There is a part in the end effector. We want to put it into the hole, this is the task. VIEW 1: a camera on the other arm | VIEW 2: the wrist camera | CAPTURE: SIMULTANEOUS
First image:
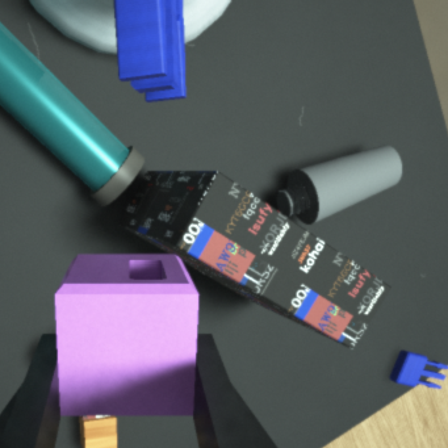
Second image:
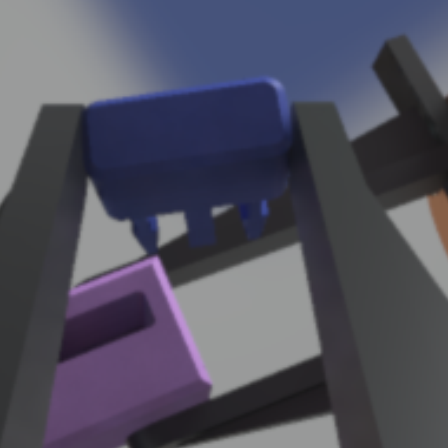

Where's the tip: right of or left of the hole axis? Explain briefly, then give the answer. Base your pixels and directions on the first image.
Tip at (155, 89), hole at (146, 268)
Gap along the axis ≈ 29.2 mm
Pushed straight in, it lands at (151, 290)
Its miss has a component of 5.5 px right
Scale that way ≈ 5.72 px/mm
Offset = 5.5 / 5.72 = 1.0 mm
Answer: right

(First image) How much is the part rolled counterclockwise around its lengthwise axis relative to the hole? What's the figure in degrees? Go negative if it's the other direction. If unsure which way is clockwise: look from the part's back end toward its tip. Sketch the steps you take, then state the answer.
Across its tip, its midline runs from (134, 91) to (176, 86)
Matched to the hole, that would run from (133, 90) to (176, 88)
So it's rolled about 15° clockwise
Answer: -15

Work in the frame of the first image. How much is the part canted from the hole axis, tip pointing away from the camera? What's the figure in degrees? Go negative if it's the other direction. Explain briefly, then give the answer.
If it were straight, the part would be seen about 96° from end-on
It's seen about 102° from end-on
Its back end leans 102 - 96 = 6° away from the camera, so its tip points towards the camera
Answer: -6

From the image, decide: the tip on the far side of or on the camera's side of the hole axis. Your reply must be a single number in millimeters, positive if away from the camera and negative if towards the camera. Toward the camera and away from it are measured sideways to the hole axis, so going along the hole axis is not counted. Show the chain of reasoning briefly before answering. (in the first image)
The first image: tip at (155, 89), hole at (146, 268)
The second image: tip at (200, 225), hole at (98, 327)
Let g be the gap along the axis, d the offset away from the first image's camera, and s the offset to the right in the first image
s ≈ 1.0 mm
In the first image it looks 25.2 mm out along the axis: 0.98 g + 0.2 d = 25.2
In the second image it looks 17.0 mm across the axis (right is positive): -0.99 d - 0.13 s = 17.0
Solving: g = 29.2 mm, d = -17.3 mm
Answer: -17.3

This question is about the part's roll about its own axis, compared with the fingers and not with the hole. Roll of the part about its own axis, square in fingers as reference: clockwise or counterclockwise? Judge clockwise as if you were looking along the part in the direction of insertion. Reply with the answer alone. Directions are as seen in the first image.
counterclockwise

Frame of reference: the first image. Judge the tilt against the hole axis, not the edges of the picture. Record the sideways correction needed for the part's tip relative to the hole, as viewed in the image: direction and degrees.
Left, 3°

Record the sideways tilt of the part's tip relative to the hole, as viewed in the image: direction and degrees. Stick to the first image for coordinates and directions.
Right, 3°
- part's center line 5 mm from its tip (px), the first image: (153, 50)
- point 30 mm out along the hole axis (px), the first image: (148, 95)
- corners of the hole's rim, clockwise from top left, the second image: (37, 330), (142, 288), (157, 324), (51, 367)
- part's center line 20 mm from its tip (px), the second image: (193, 182)
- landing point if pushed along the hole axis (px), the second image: (193, 287)

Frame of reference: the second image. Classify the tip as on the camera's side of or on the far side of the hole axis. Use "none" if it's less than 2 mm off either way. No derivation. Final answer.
far side

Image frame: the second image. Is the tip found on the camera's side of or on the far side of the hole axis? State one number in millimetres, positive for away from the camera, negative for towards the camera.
6.2
